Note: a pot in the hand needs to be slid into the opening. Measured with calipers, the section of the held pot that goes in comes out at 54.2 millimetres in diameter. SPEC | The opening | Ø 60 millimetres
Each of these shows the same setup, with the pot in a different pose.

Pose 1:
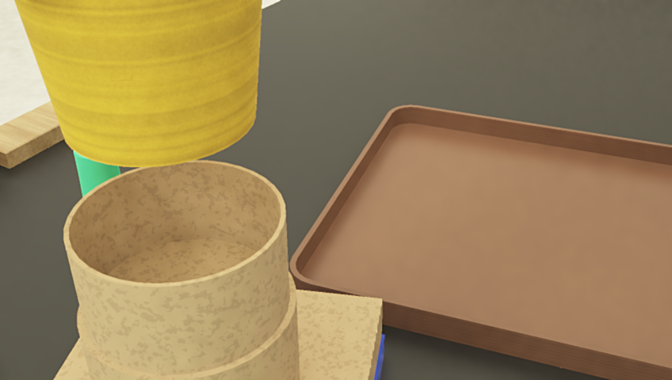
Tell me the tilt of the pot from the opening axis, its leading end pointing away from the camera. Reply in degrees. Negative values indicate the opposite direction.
0.0

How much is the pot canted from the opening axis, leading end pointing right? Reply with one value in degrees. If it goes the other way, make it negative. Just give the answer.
0.0

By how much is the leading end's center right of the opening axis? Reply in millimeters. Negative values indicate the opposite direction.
0

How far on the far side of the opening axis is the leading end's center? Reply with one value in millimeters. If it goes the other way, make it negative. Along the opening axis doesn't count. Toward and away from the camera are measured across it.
15

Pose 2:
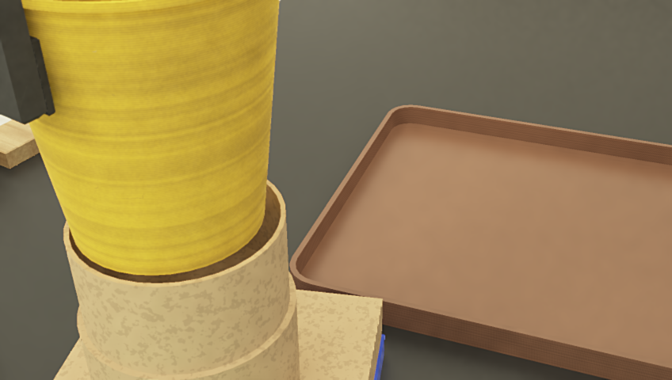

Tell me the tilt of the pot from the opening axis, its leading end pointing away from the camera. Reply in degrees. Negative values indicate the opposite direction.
0.0

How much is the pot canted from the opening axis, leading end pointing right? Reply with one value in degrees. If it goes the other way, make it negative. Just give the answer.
0.0

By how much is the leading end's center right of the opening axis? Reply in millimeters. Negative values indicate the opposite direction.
-2

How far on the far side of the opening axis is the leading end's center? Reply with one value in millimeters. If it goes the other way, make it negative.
1

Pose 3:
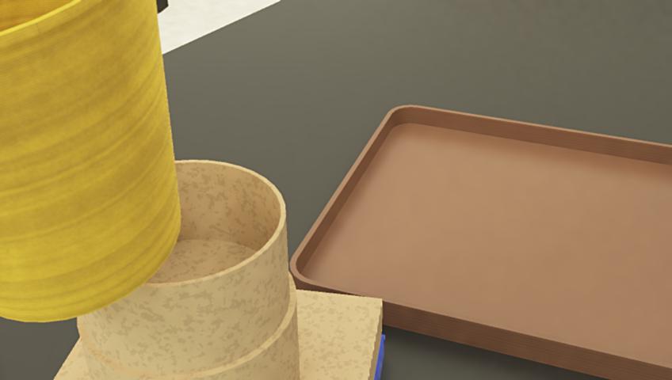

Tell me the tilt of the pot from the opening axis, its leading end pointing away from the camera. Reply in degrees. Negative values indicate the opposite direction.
8.7

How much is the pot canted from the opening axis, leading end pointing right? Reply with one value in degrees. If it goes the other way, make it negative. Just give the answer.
6.2

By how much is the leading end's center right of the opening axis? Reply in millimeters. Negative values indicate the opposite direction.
-27

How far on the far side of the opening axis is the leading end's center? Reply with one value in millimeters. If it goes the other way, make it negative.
-20

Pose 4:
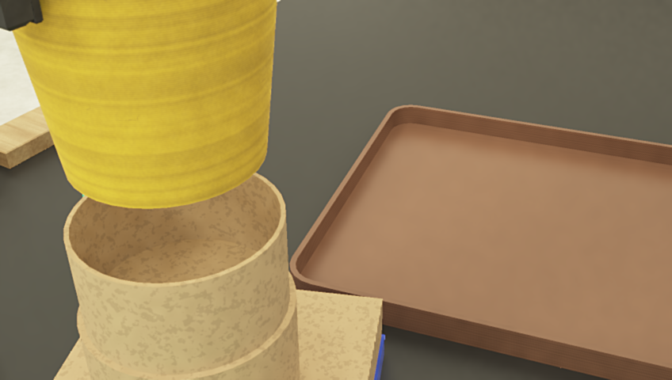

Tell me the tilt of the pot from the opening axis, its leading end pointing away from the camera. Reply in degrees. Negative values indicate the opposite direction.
0.0

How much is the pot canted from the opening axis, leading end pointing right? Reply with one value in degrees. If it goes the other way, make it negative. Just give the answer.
0.0

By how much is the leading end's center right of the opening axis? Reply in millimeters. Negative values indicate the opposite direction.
0

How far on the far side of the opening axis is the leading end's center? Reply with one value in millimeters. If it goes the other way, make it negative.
0

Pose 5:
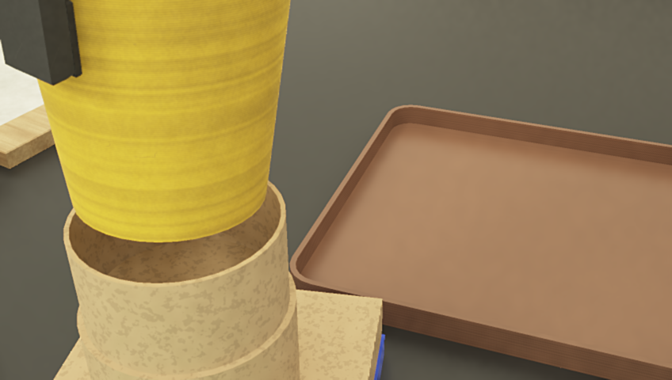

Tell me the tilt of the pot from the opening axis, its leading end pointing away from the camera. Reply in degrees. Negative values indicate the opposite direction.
-3.1

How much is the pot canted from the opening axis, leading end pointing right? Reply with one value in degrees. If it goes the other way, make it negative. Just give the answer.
-3.5

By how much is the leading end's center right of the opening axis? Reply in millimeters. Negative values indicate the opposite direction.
0

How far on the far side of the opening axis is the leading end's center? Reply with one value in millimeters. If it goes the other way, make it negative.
3

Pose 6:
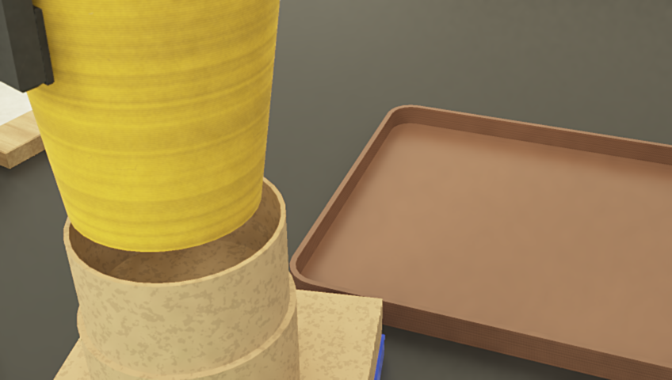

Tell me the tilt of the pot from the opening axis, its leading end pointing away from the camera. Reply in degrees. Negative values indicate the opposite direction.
-1.4

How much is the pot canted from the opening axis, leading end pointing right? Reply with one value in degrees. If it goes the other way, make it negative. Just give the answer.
-1.7

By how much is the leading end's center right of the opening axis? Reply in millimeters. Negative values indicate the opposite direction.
-2

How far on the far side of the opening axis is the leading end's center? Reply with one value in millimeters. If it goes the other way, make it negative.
2

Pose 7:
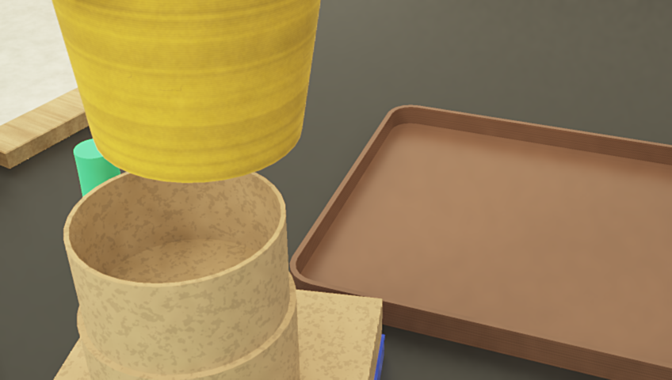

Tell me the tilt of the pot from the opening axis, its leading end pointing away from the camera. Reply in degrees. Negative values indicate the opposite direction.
2.0

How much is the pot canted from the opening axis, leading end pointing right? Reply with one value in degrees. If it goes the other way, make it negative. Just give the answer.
-2.1

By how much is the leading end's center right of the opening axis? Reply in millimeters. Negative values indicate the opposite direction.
9

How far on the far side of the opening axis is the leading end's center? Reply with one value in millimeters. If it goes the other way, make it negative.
-4

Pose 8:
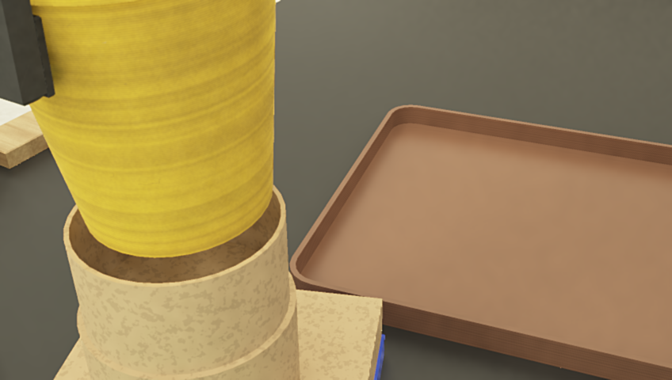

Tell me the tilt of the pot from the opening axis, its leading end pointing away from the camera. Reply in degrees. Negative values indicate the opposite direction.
2.8

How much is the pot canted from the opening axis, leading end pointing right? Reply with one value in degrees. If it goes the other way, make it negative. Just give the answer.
3.4

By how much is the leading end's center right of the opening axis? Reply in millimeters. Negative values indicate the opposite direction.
2

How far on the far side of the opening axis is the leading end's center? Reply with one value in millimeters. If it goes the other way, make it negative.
4
